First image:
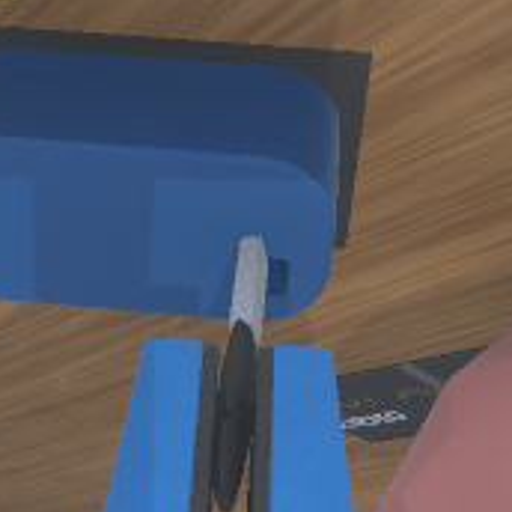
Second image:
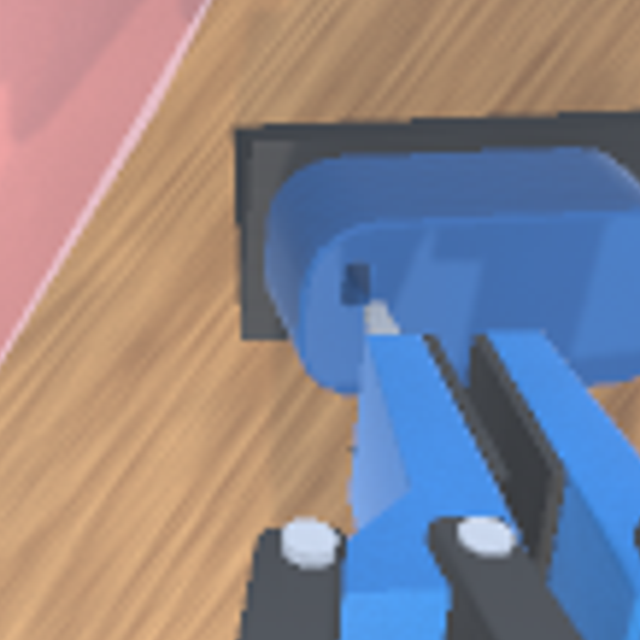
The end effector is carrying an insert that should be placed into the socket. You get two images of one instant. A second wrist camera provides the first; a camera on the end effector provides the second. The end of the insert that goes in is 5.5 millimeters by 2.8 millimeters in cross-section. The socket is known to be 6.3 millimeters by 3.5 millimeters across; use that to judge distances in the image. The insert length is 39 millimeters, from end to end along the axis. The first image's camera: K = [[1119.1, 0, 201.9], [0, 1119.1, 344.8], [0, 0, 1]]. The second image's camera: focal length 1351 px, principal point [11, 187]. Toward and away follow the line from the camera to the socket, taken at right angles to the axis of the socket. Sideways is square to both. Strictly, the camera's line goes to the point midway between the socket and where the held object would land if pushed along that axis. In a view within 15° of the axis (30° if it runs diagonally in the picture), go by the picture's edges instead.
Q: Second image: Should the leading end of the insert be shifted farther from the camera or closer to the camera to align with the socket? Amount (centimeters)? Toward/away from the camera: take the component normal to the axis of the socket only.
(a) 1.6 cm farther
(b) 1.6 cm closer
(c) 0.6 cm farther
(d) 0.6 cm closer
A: d

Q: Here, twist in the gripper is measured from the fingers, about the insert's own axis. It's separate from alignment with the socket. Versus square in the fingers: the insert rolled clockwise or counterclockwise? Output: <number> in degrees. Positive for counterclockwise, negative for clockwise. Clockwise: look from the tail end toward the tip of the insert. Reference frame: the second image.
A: 14

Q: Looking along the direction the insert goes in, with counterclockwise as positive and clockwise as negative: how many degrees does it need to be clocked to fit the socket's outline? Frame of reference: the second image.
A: -14°

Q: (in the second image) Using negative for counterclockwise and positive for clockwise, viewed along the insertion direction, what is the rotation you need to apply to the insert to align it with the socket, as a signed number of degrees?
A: +14°
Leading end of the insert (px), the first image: [254, 252]
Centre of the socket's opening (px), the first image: [273, 277]
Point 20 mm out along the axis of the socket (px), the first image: [261, 390]
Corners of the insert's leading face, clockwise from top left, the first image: [239, 237], [261, 234], [269, 267], [248, 269]
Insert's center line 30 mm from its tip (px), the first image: [232, 433]
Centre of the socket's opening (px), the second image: [356, 284]
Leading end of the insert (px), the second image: [375, 319]
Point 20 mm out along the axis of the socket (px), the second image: [403, 366]
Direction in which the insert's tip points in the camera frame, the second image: [-0.05, -0.41, 0.91]
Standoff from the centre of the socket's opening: 0.1 cm
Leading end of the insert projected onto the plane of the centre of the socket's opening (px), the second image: [372, 315]
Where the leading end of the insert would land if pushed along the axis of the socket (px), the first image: [255, 247]
